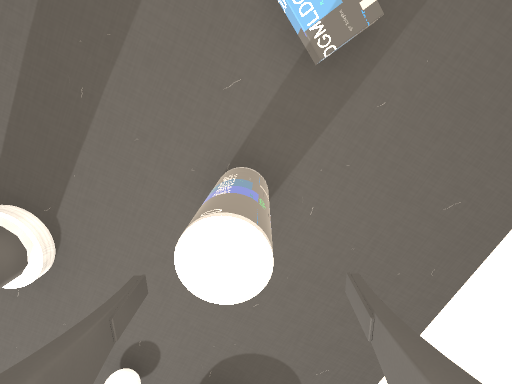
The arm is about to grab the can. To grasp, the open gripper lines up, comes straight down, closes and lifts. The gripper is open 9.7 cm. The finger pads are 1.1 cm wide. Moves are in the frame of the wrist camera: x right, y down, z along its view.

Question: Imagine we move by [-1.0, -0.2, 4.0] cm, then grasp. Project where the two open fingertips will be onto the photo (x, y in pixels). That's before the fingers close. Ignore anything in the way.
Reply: [157, 260] and [309, 258]

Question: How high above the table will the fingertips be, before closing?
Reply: 10.8 cm

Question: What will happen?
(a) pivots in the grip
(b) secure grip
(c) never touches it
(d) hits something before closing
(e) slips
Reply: b
